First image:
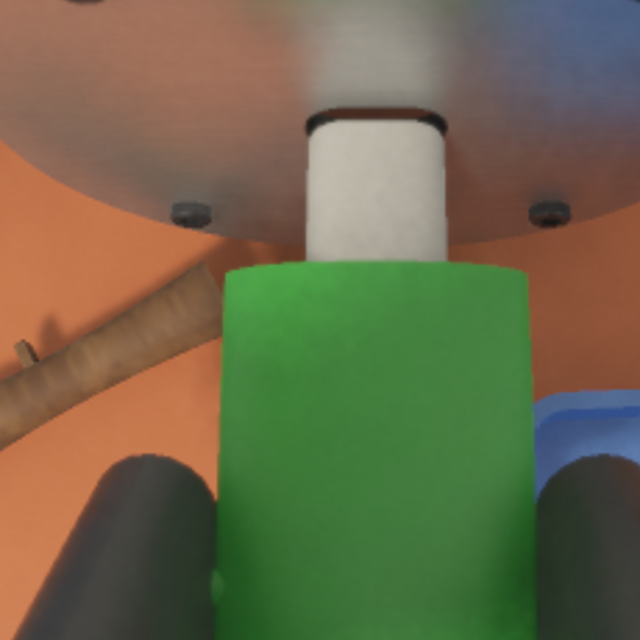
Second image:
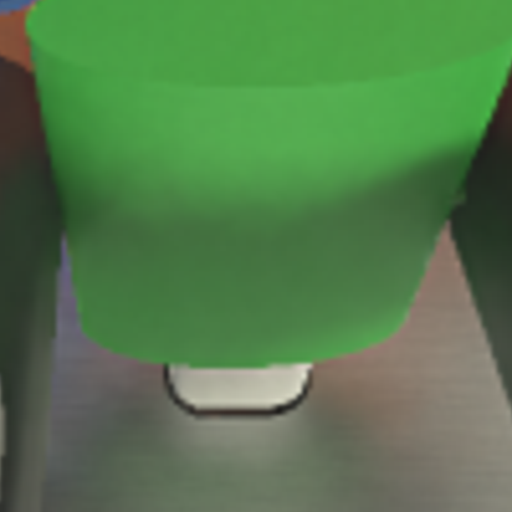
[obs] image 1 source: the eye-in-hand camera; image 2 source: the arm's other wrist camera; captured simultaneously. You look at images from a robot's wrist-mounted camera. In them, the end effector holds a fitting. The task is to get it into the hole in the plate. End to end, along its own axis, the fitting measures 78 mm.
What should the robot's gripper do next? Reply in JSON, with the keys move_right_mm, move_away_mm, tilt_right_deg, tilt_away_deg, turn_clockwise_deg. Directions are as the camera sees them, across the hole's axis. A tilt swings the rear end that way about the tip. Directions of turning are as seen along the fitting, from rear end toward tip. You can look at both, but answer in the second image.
{"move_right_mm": 0.0, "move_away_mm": 0.0, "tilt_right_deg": 0, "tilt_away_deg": 0, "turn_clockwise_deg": 0}
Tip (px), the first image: (376, 139)
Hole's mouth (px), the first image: (376, 128)
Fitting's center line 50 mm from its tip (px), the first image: (376, 586)
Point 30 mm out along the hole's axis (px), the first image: (376, 384)
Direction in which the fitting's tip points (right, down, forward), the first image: [0.00, -0.95, 0.32]
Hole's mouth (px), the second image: (237, 368)
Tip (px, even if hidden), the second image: (237, 365)
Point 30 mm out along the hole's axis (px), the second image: (248, 275)
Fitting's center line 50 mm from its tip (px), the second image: (258, 185)
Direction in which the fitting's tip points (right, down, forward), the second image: [0.02, 0.51, 0.86]
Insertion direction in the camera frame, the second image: [0.02, 0.51, 0.86]
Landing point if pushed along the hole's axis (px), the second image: (237, 368)
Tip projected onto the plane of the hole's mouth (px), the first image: (376, 128)
